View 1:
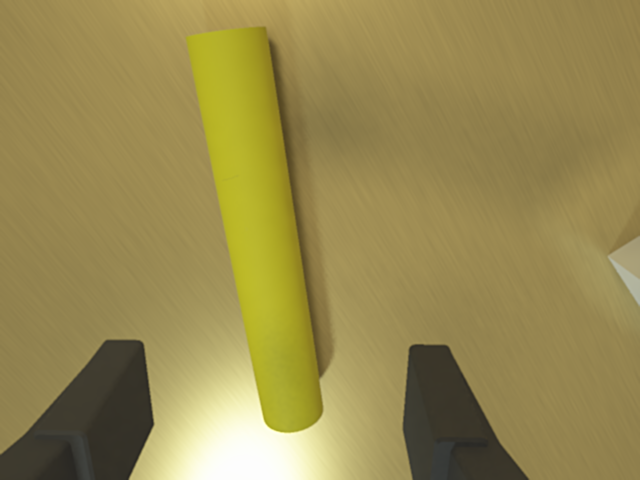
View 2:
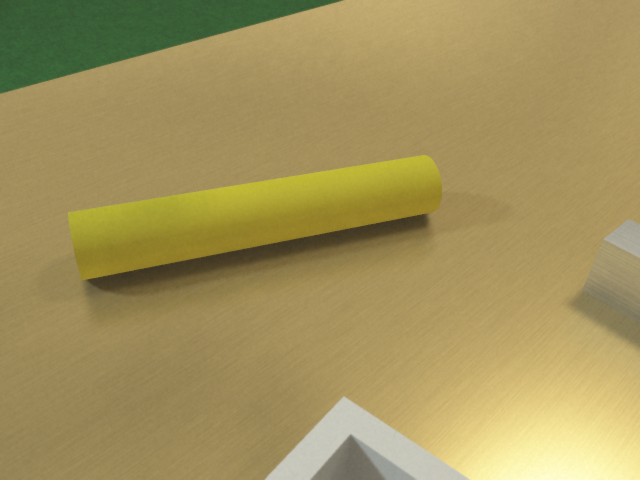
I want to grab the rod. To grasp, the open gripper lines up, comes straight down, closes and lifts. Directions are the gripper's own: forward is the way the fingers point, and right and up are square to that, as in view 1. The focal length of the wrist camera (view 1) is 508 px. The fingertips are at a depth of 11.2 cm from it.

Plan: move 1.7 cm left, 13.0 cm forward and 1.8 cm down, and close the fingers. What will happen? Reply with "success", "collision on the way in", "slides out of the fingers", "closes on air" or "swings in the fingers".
success

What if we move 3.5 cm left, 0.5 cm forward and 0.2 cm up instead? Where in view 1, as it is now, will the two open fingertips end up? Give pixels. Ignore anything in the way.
(2, 359) and (247, 363)

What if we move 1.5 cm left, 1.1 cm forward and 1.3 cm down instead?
(112, 399) and (336, 402)

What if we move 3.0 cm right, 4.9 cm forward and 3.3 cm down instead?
(297, 379) and (466, 382)

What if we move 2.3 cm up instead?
(138, 291) and (412, 295)

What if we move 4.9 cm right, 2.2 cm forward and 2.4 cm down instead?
(362, 411) and (565, 414)

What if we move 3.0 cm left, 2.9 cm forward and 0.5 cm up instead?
(71, 302) and (278, 305)

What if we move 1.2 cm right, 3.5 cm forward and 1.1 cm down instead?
(233, 343) and (425, 346)

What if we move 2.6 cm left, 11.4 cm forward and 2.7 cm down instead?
(181, 278) and (306, 280)
